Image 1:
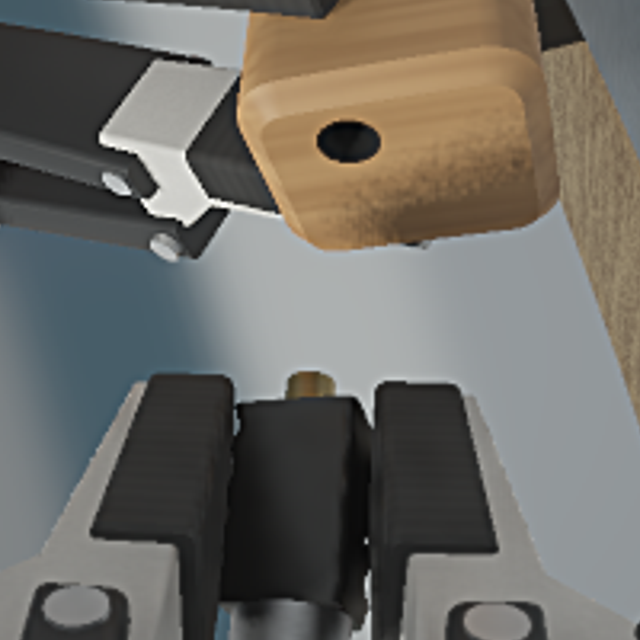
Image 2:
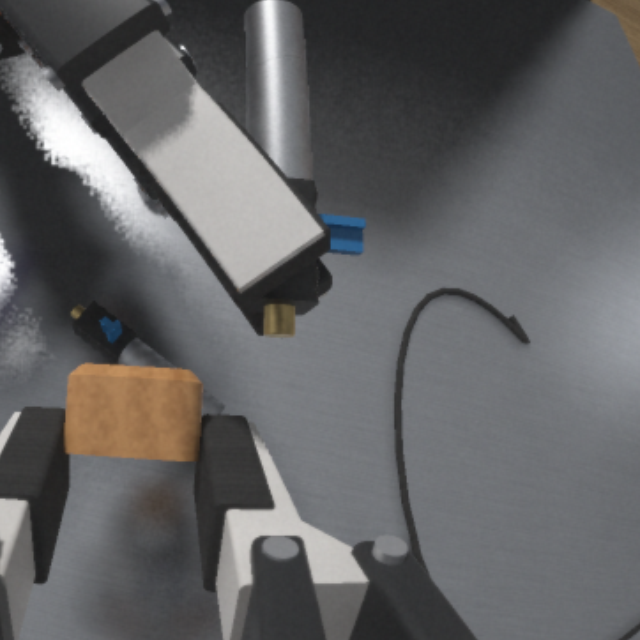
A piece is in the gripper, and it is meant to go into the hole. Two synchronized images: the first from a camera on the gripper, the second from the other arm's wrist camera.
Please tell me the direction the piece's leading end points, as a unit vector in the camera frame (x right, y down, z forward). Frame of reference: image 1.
[0.07, -0.86, 0.51]
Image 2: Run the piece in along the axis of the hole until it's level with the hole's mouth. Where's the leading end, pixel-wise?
[277, 372]
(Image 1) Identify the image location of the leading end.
[311, 382]
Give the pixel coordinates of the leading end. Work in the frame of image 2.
[279, 335]
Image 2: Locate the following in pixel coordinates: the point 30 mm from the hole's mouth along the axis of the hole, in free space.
[120, 219]
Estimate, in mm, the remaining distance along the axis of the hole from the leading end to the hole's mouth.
6.3 mm
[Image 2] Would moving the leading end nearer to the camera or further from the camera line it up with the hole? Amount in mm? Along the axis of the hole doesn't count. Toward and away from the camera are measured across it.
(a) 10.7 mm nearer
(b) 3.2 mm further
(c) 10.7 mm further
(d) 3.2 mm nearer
c
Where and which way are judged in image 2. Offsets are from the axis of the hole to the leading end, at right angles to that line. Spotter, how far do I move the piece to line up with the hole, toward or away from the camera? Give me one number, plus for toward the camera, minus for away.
-10.7 mm
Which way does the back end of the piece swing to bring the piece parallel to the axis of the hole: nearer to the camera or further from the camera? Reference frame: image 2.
further
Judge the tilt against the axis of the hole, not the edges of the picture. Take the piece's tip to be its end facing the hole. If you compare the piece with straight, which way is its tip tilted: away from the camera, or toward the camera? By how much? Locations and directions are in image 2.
Away from the camera, 2 degrees
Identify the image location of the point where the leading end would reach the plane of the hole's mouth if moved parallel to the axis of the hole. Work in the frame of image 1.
[313, 333]
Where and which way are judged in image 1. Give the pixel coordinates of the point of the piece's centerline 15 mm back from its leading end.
[300, 509]
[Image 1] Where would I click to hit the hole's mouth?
[348, 142]
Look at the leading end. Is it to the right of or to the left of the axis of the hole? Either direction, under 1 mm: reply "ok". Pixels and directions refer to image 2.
right
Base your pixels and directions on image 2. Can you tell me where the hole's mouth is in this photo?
[108, 368]
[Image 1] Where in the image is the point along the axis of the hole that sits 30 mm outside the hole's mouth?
[341, 458]
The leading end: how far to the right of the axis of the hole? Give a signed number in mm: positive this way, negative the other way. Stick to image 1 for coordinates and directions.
-2.8
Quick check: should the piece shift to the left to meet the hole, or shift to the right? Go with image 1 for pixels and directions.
It should shift to the right.
